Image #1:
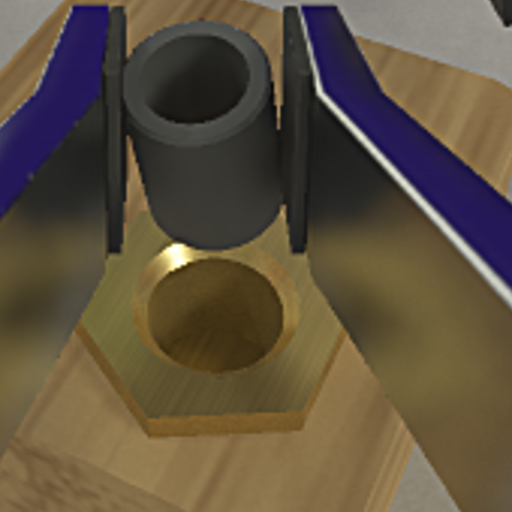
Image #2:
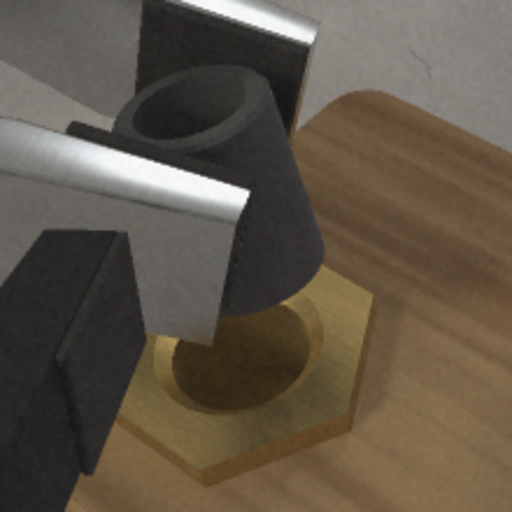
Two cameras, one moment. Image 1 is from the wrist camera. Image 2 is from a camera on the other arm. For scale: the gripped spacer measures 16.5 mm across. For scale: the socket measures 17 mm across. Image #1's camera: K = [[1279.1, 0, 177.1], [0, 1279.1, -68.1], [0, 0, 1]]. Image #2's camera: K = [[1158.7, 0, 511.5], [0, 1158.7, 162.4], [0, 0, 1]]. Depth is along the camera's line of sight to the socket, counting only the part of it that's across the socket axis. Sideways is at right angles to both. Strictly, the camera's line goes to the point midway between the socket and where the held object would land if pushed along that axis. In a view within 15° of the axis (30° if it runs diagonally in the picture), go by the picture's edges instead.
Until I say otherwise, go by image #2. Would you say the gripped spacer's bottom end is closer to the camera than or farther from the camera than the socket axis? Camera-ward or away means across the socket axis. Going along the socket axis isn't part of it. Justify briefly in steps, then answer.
Image #2: leading end at (253,265), socket at (239,343)
Image #1: leading end at (216,188), socket at (215,303)
Let g be the gap along the axis, d the offset away from image #2's camera, and s the offset to the right in image #2
s ≈ 4.0 mm
In image #2 it looks 7.8 mm out along the axis: 0.62 g + 0.78 d - 0.02 s = 7.8
In image #1 it looks 13.0 mm out along the axis: 0.61 g - 0.42 d + 0.67 s = 13.0
Solving: g = 15.4 mm, d = -2.2 mm
So: Closer
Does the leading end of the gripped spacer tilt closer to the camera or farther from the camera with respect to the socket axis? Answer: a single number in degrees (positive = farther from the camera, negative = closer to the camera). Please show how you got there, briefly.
If it were straight, the gripped spacer would be seen about 42° from end-on
It's seen about 53° from end-on
Its rear end leans 53 - 42 = 11° farther from the camera, so its leading end points closer to the camera
So: -11
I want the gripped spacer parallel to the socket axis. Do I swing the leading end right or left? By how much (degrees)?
Left, 5°
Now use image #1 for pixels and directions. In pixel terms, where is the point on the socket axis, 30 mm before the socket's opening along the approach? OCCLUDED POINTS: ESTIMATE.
(220,129)
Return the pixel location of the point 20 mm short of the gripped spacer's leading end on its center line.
(196,88)
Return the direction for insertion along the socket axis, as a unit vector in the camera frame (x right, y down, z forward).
[0.00, 0.80, 0.60]
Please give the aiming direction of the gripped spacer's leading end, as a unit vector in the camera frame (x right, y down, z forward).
[0.13, 0.68, 0.72]
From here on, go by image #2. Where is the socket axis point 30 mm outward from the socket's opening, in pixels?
(187,171)
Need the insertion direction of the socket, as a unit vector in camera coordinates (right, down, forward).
[0.01, 0.71, 0.71]
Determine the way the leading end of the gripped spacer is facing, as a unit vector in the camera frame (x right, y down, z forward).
[0.17, 0.79, 0.58]
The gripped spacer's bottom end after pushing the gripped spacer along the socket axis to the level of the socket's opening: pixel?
(275,346)
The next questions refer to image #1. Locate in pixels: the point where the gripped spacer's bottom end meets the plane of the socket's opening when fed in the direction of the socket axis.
(213,273)
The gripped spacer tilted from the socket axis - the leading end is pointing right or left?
Right
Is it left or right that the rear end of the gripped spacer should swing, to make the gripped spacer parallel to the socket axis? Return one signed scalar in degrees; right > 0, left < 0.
7
